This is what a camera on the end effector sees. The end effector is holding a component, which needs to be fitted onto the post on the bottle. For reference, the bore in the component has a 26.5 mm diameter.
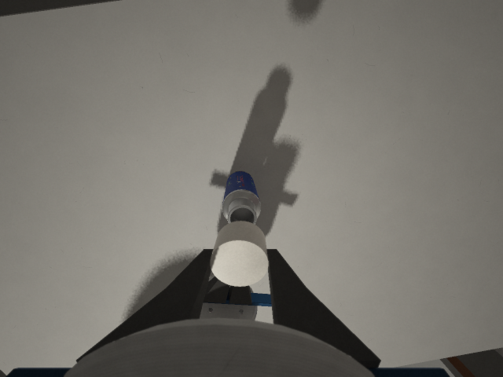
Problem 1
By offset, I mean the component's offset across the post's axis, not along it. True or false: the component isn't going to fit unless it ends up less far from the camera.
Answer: False
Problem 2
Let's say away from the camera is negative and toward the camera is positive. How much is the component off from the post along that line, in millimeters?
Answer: +7.9 mm
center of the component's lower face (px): [241, 242]
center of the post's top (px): [242, 218]
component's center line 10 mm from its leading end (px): [240, 252]
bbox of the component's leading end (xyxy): [216, 220, 265, 261]
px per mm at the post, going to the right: 1.2
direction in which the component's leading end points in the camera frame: [0.00, -0.36, 0.93]
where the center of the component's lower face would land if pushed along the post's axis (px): [240, 210]
